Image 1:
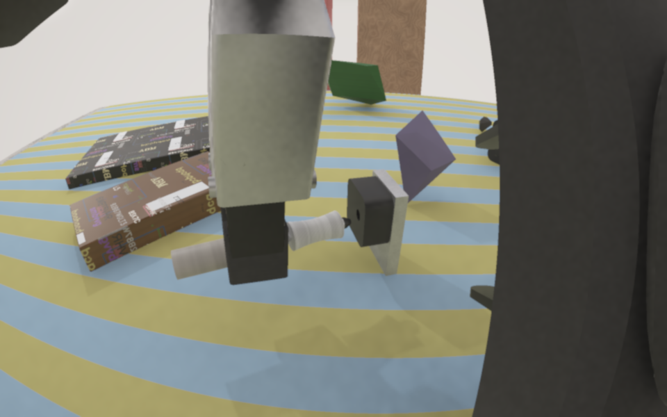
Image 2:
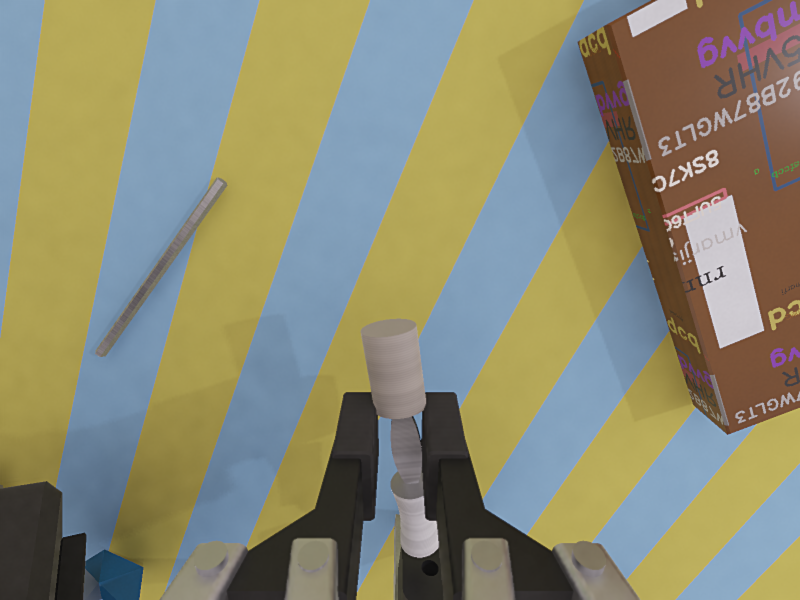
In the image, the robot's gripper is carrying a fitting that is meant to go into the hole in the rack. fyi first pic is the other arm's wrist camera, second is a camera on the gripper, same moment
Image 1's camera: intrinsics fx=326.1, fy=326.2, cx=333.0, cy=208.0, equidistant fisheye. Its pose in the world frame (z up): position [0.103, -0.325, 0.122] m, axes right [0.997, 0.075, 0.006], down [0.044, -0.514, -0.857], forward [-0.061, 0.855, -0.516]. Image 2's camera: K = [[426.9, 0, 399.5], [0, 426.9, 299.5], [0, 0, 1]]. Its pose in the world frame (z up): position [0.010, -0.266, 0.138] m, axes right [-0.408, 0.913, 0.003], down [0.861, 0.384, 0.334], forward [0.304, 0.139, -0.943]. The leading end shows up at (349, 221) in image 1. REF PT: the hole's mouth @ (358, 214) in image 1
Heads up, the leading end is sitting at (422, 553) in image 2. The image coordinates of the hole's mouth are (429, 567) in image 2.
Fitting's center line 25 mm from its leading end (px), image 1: (290, 236)
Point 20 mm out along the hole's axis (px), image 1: (309, 221)
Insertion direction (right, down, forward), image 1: [0.97, -0.12, 0.21]
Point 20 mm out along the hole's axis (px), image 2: (439, 511)
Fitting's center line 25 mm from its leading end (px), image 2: (412, 482)
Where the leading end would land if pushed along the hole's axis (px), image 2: (421, 564)
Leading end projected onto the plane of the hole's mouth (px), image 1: (359, 220)
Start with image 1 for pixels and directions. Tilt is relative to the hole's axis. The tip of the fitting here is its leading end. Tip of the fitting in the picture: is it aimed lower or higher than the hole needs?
higher
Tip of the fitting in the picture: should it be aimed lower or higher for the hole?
lower
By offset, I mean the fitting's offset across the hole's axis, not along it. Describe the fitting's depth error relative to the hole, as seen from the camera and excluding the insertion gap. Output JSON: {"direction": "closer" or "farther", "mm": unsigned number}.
{"direction": "closer", "mm": 1.5}
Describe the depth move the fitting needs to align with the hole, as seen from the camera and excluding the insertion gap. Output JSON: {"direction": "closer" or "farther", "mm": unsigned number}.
{"direction": "farther", "mm": 1.5}
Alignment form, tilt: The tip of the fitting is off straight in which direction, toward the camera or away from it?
The tip is off straight by 12° away from the camera.
